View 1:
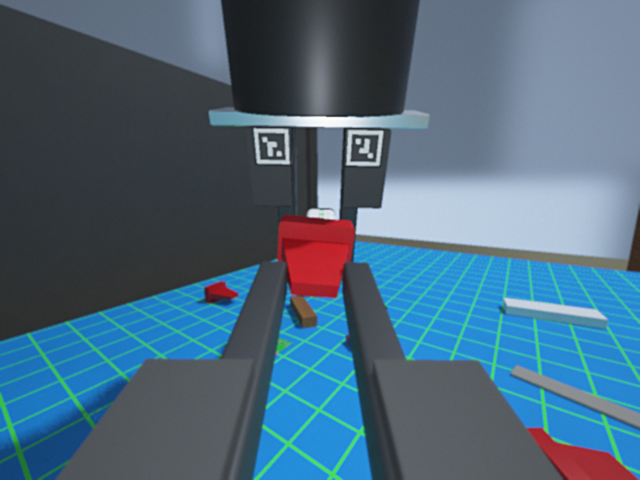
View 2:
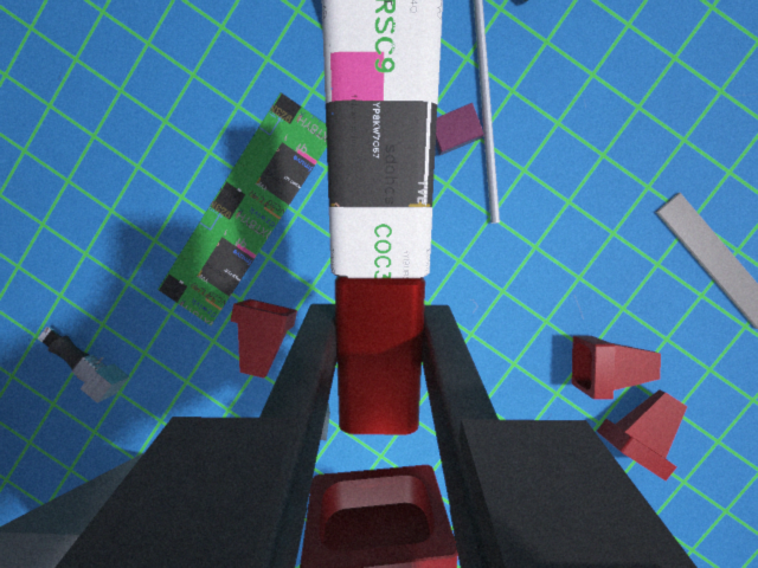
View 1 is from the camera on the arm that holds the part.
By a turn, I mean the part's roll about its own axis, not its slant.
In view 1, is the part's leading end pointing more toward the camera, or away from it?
Away
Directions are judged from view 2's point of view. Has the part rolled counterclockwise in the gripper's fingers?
Yes
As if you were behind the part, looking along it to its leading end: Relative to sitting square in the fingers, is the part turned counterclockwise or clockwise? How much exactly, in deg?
5 degrees clockwise
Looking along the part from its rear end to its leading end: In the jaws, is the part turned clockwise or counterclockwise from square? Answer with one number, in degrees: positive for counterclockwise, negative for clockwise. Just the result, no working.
-5
